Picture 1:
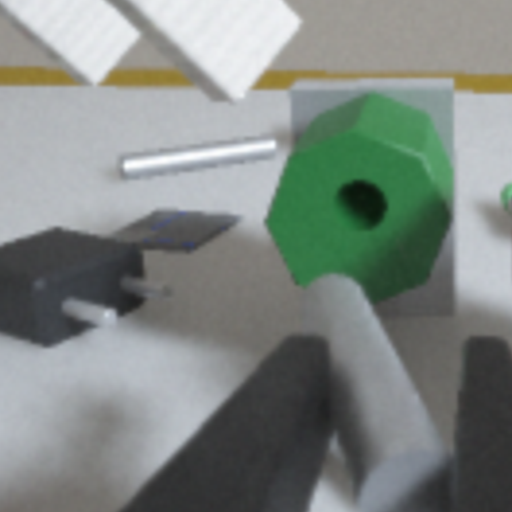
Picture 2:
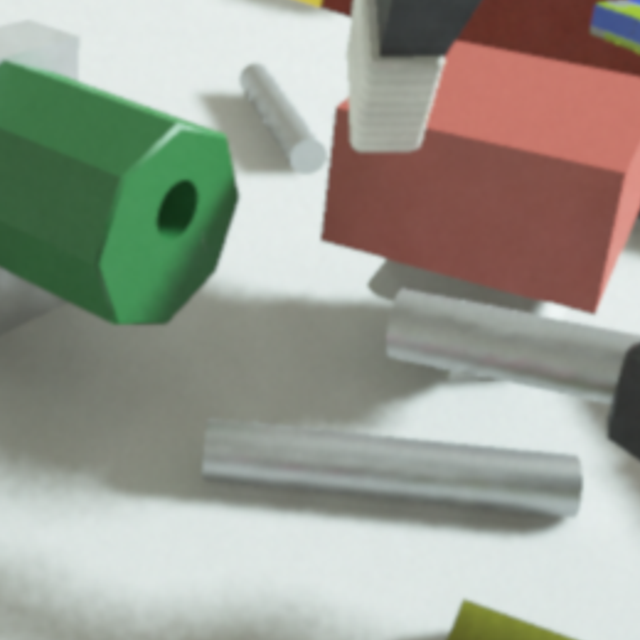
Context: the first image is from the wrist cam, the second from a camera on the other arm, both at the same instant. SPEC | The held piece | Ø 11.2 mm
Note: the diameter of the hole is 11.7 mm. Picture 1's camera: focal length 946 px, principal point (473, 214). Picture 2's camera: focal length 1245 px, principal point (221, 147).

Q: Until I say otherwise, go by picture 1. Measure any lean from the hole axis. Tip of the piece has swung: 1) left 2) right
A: 1
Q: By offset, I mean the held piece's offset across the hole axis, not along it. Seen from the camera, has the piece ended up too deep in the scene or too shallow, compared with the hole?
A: Too deep
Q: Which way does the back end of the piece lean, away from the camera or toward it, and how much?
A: Toward the camera, 9 degrees.
